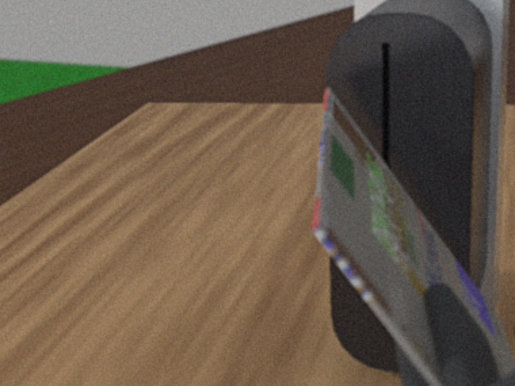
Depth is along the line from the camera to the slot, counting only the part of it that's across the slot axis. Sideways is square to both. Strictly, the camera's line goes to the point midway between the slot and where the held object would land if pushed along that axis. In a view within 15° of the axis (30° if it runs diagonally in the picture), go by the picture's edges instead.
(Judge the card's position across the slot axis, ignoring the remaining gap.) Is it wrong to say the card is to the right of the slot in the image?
No

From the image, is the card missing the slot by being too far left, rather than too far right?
No

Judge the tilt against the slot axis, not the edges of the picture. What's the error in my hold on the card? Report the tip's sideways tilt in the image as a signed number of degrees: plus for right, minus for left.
-10°

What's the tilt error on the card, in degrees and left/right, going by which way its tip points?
10° left

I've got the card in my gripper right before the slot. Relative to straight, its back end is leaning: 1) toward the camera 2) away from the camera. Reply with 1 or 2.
1

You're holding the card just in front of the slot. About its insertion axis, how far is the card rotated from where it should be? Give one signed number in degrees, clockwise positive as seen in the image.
-35°

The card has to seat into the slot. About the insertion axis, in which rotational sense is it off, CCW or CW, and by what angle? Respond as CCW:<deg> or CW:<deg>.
CCW:35

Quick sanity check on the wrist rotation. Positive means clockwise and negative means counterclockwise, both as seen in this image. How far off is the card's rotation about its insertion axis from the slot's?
-35°
